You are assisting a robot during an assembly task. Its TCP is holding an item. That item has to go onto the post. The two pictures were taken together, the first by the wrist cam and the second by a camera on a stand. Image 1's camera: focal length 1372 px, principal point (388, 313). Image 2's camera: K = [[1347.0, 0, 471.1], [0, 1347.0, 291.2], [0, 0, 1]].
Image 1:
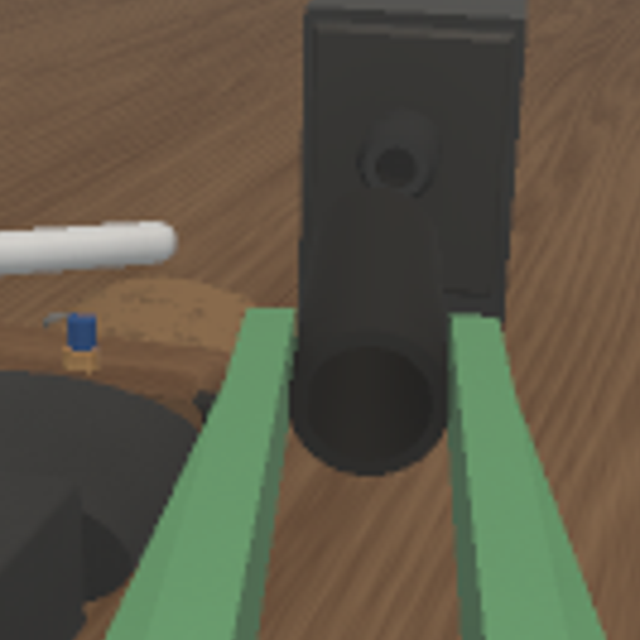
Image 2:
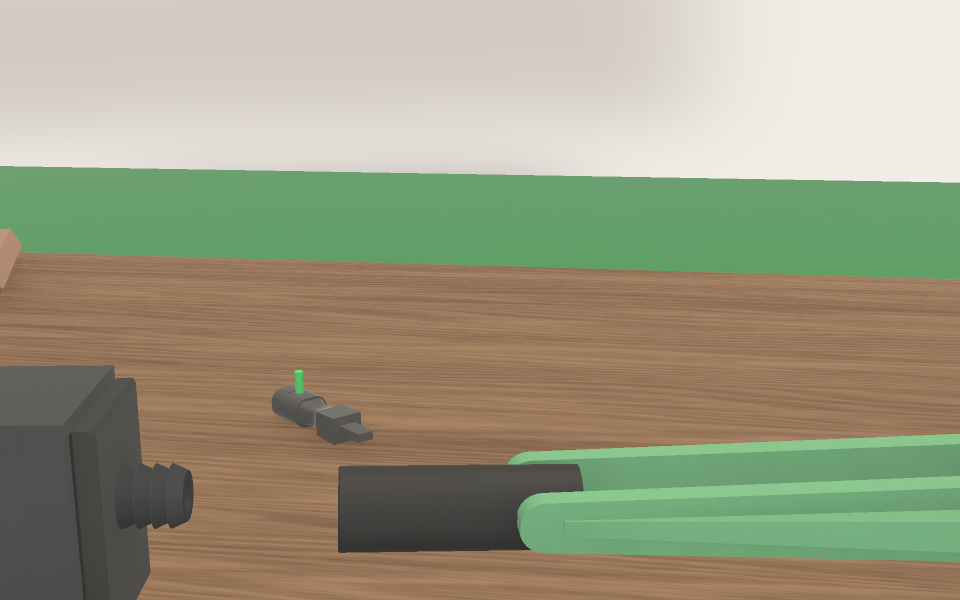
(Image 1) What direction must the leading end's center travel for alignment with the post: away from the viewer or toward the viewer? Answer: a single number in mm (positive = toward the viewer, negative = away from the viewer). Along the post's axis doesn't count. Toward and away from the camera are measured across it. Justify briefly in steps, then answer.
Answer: Image 1: leading end at (375, 245), post at (395, 167)
Image 2: leading end at (338, 509), post at (188, 495)
Let g be the gap along the axis, d the offset away from image 1's camera, and s the offset to the right in image 1
s ≈ 0.7 mm
In image 1 it looks 10.4 mm out along the axis: 0.27 g + 0.96 d - 0.01 s = 10.4
In image 2 it looks 27.9 mm out along the axis: 0.98 g + 0.03 d + 0.21 s = 27.9
Solving: g = 28.2 mm, d = 2.9 mm
So: 2.9
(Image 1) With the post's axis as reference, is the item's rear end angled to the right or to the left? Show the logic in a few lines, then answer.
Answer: Leading end at (375, 245)
30 mm back along its center line: (371, 340)
If it were straight, that would be at (348, 329)
The difference has a component of 25.6 px to the right
At about 9.12 px/mm, that's 25.6 / 9.12 = 2.8 mm
Its rear end leans asin(2.8 / 30) = 5° that way, so its leading end points to the left
So: Right
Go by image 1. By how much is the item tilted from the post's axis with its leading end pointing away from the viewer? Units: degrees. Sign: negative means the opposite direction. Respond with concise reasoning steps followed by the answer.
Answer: Leading end at (375, 245)
30 mm back along its center line: (371, 340)
If it were straight, that would be at (348, 329)
The difference has a component of 3.2 px away from the viewer
At about 8.42 px/mm, that's 3.2 / 8.42 = 0.4 mm
Its rear end leans asin(0.4 / 30) = 1° that way, so its leading end points toward the viewer
So: -1
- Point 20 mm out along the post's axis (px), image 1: (383, 205)
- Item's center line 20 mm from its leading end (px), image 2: (443, 508)
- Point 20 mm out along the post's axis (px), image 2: (294, 494)
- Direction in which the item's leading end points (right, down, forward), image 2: [-1.00, 0.00, -0.09]
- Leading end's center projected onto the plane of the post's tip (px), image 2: (189, 510)
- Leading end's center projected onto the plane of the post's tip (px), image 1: (394, 187)
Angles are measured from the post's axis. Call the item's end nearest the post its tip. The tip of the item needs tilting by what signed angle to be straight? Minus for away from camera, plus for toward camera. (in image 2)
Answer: -5°
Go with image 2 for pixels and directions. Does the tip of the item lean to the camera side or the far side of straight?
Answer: It leans to the camera side, by 5°.
